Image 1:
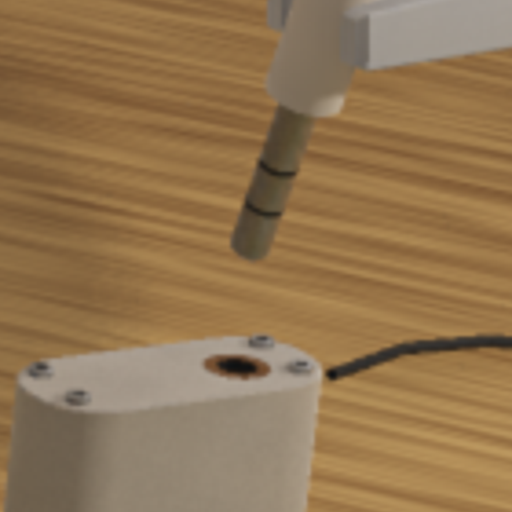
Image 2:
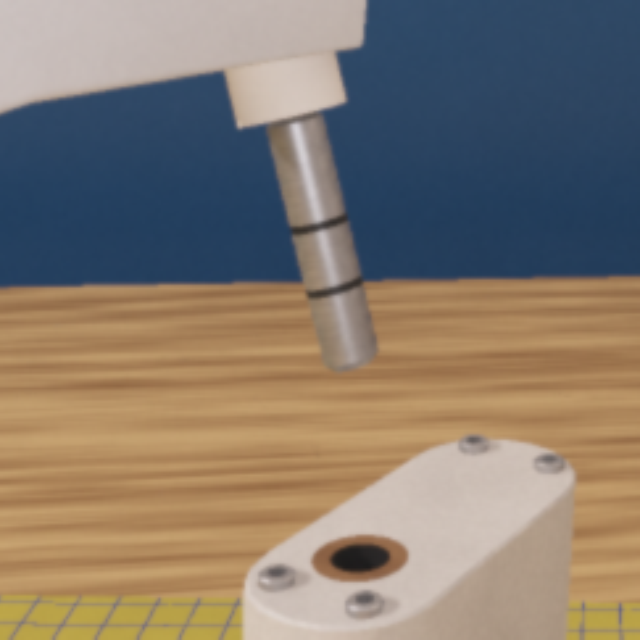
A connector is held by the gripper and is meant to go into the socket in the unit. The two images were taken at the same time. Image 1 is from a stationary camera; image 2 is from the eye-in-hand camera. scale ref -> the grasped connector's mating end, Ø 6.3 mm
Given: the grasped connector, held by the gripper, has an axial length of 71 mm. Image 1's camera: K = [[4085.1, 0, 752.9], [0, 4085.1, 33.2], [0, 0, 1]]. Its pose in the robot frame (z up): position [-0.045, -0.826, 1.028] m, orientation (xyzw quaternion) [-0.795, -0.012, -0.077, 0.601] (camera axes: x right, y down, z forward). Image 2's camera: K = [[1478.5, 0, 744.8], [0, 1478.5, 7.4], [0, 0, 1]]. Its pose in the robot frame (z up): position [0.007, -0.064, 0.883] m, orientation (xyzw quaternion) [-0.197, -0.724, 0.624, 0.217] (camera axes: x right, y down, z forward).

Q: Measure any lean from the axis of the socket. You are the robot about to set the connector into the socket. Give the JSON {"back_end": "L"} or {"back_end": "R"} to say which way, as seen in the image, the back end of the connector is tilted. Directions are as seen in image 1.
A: {"back_end": "R"}
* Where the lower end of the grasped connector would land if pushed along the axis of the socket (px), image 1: [233, 378]
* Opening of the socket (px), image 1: [237, 366]
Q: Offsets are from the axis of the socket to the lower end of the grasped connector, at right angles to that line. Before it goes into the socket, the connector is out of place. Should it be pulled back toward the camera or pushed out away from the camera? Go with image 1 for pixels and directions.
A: Pushed out
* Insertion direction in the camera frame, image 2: [-0.07, 0.99, 0.13]
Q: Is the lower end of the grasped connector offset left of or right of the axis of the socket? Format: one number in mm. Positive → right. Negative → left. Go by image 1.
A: -0.4
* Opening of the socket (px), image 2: [360, 558]
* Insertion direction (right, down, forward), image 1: [-0.14, 0.95, 0.26]
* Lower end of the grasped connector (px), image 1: [247, 252]
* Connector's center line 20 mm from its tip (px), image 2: [313, 198]
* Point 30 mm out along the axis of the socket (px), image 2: [369, 305]
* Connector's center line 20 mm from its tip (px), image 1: [284, 147]
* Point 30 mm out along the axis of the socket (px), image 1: [257, 187]
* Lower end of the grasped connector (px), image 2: [353, 365]
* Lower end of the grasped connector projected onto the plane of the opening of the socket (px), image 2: [347, 536]
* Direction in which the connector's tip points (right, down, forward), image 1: [-0.34, 0.83, 0.45]
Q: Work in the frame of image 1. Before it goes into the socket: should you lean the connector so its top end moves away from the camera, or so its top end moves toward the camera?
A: away
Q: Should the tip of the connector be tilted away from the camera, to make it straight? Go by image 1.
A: No
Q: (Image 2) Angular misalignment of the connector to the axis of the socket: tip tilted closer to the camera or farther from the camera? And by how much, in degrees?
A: 8.6° closer
